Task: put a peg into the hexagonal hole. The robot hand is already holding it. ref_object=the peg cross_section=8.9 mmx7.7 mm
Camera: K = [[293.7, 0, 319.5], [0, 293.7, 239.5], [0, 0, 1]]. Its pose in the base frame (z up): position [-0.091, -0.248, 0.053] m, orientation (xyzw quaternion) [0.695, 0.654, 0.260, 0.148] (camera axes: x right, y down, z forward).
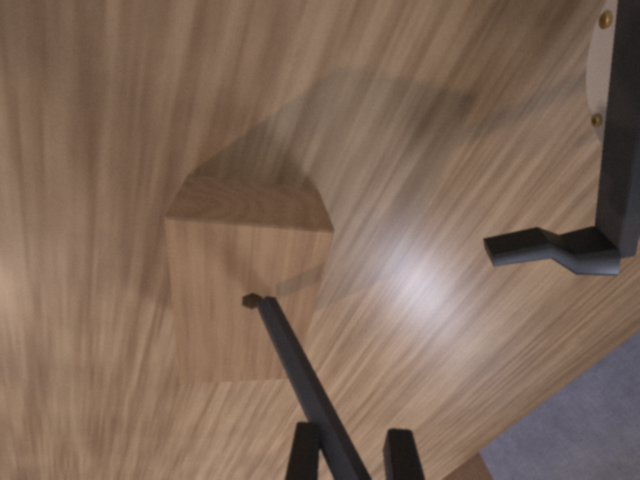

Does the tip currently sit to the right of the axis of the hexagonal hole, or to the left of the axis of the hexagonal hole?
right
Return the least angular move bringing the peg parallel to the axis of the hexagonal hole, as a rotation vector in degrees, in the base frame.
[18, -4, 0]
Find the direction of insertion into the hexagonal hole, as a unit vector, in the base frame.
[0.00, 0.00, -1.00]
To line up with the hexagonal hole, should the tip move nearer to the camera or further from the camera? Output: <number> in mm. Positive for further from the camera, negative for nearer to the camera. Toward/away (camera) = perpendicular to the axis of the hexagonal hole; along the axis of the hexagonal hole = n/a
1.7
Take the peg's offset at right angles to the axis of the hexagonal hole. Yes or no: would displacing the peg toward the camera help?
No
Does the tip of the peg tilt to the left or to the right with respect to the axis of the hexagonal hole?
left
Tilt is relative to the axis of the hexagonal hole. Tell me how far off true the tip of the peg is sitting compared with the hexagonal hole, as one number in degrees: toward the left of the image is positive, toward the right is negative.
18°
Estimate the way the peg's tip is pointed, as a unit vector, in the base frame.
[-0.07, -0.31, -0.95]
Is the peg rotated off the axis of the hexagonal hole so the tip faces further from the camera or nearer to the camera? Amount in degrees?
2 deg nearer
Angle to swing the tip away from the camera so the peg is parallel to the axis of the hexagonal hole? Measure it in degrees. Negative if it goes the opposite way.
2
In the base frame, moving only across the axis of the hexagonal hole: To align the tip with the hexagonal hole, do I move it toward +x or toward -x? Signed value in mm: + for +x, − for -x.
1.0
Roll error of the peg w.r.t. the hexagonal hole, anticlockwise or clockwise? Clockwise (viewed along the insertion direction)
anticlockwise
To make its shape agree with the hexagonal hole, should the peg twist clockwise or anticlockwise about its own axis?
clockwise
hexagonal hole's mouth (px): (252, 301)
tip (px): (266, 303)
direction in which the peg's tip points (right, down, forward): [-0.47, -0.54, 0.70]
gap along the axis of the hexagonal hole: 3.2 mm
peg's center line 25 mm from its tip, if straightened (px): (267, 356)
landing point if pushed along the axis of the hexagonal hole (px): (266, 298)
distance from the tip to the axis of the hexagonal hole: 6.1 mm
